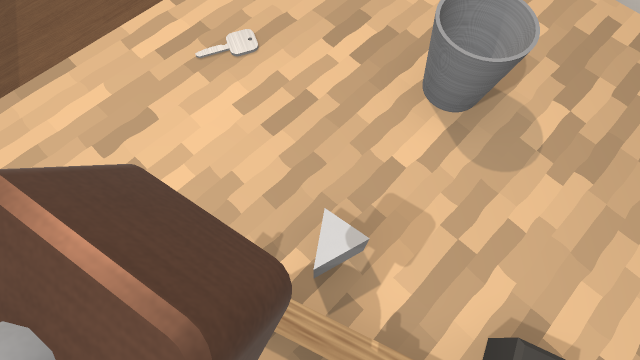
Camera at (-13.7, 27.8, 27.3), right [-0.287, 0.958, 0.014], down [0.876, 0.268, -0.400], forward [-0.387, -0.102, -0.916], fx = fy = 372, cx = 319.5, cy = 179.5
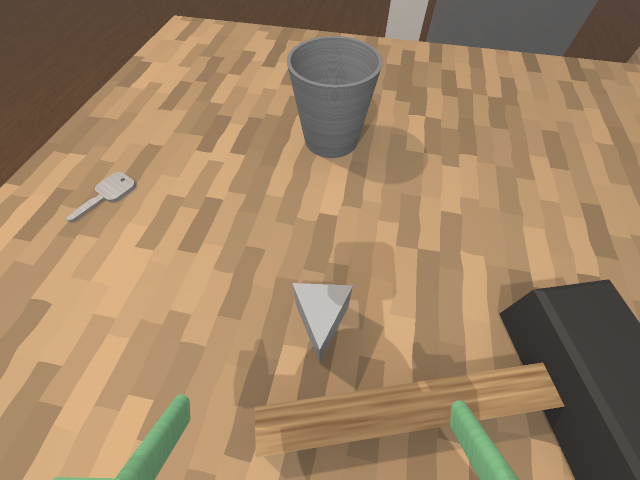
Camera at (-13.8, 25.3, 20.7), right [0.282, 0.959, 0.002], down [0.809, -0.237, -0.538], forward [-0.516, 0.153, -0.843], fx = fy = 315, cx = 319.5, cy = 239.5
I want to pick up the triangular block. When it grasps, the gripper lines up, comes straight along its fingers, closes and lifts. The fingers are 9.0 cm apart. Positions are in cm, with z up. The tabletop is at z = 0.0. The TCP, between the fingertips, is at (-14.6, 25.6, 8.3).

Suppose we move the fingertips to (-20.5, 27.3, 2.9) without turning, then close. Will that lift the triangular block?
Yes

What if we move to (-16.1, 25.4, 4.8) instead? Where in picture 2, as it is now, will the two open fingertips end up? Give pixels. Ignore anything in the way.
(209, 381) and (403, 385)

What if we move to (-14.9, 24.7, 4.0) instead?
(201, 414) and (395, 419)
